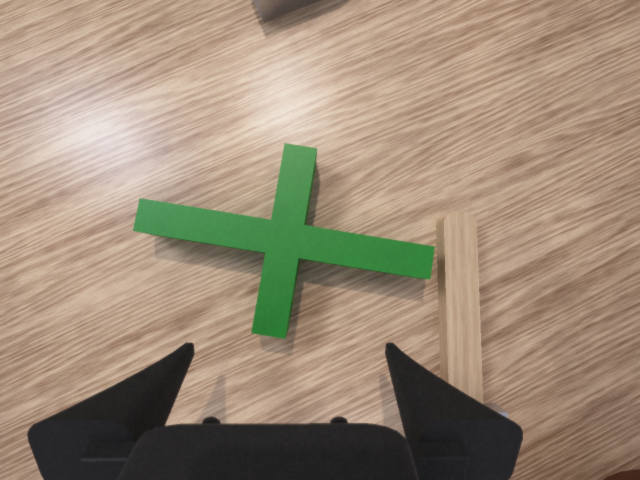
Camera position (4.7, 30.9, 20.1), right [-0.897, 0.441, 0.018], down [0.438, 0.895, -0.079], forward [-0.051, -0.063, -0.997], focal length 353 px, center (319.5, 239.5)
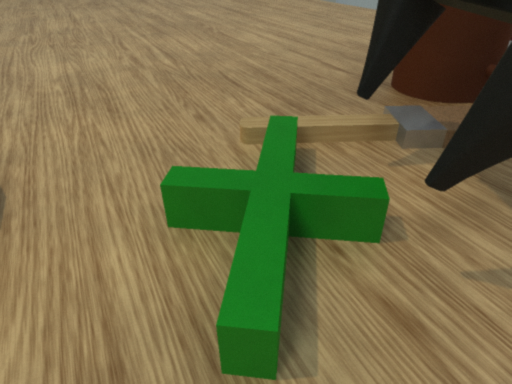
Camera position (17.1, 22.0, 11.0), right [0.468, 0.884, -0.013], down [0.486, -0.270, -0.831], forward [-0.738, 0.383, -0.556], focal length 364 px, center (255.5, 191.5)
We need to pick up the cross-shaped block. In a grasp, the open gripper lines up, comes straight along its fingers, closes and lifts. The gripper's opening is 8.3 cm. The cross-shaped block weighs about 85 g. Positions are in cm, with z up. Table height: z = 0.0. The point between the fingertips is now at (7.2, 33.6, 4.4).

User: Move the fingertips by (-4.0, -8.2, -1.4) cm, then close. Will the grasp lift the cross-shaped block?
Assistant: No.

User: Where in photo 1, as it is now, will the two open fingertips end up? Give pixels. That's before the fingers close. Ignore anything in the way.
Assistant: (208, 152) and (376, 154)

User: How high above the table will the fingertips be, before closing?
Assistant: 3.1 cm
